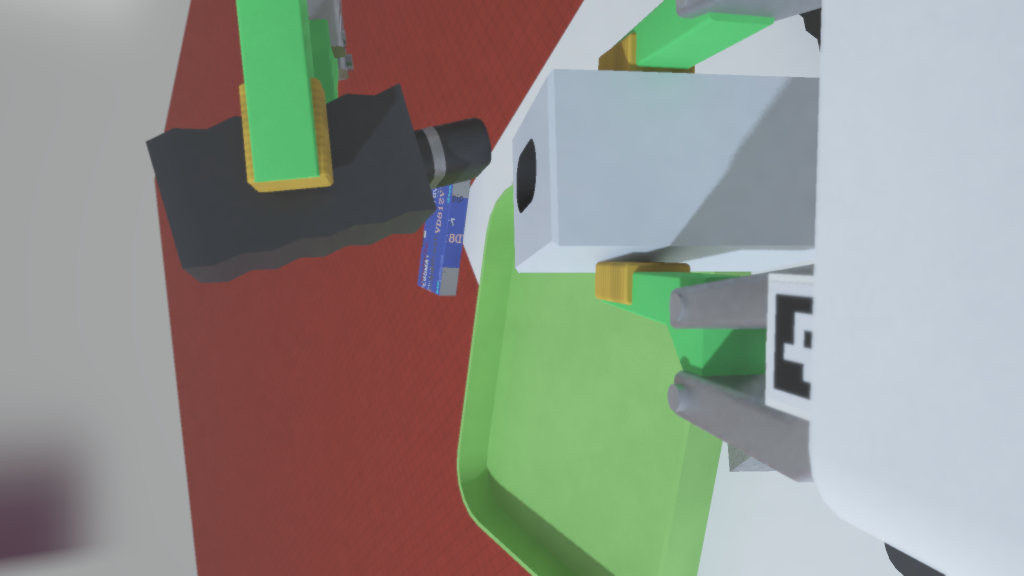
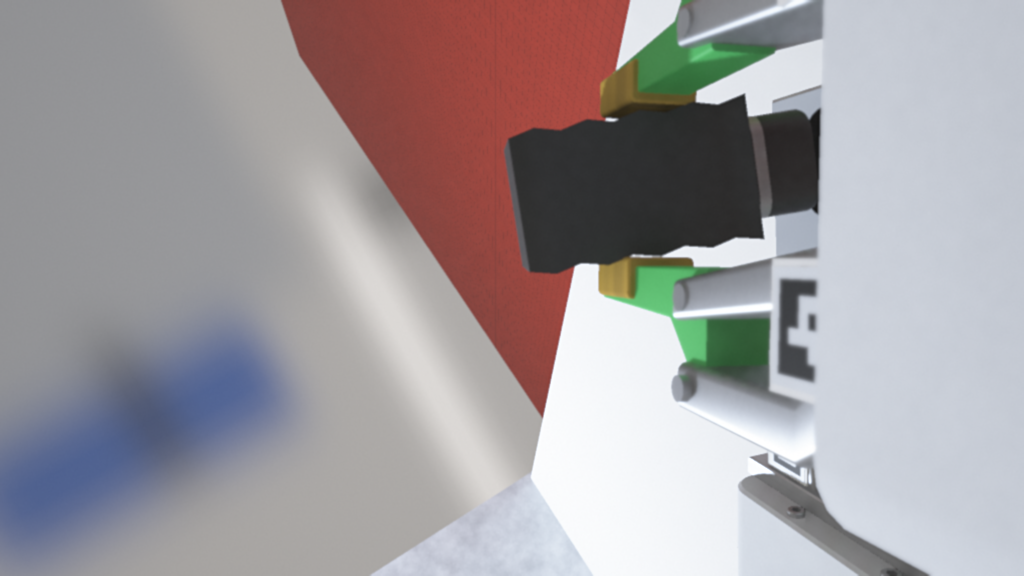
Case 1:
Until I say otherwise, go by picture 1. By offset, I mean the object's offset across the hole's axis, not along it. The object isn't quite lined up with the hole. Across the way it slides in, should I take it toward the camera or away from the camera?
toward
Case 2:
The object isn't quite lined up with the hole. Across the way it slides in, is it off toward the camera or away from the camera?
away
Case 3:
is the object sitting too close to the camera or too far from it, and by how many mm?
too far from the camera, 1.3 mm
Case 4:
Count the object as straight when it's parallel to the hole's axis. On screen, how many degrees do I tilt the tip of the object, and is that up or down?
13.4°, down
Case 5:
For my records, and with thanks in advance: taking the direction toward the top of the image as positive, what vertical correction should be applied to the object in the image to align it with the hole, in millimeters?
-6.2 mm
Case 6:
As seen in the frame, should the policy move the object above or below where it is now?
Below
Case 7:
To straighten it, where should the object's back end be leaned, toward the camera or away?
It should be leaned away from the camera.
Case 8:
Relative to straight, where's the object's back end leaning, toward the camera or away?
It's leaning toward the camera.
